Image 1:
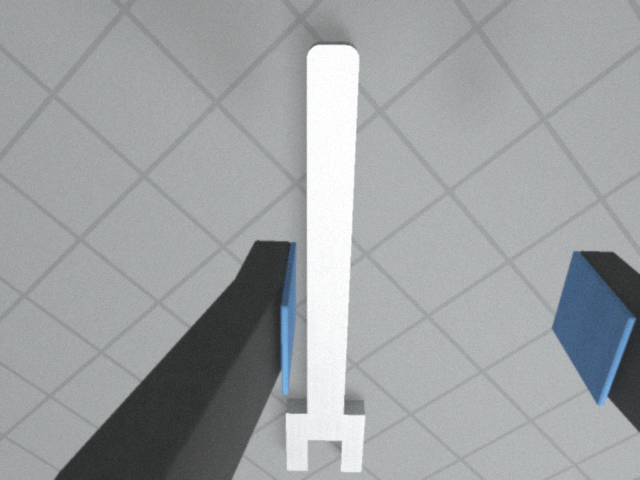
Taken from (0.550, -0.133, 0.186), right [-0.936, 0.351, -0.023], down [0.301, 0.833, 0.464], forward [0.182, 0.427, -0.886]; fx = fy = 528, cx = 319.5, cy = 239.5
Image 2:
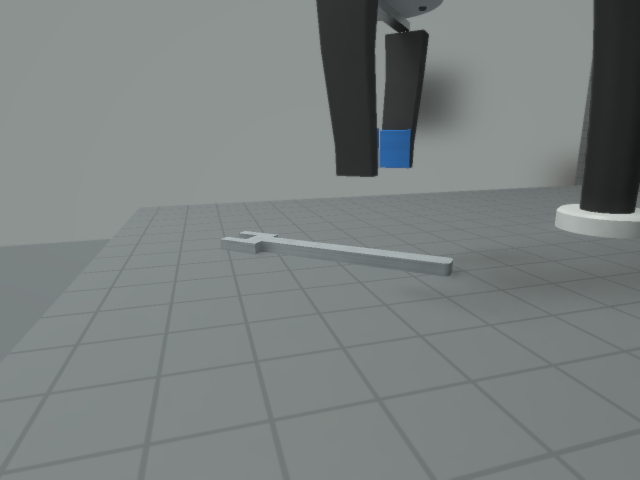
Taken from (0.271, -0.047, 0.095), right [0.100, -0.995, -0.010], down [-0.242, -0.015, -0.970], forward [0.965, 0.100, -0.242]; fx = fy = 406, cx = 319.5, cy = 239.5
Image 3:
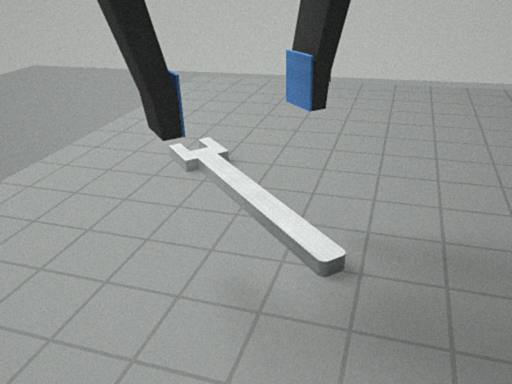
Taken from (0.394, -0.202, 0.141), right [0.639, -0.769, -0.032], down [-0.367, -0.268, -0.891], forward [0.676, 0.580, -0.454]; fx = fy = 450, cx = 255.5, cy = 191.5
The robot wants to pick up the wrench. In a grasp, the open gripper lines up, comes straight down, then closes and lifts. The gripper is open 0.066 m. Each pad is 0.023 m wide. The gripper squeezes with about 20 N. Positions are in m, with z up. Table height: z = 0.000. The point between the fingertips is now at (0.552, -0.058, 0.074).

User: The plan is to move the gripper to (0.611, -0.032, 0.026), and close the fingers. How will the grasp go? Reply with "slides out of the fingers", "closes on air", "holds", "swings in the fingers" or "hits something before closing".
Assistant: closes on air

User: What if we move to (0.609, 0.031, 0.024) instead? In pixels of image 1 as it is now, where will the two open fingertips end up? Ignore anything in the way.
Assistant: (256, 425) and (411, 431)

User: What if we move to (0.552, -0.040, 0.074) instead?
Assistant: (321, 336) and (572, 344)
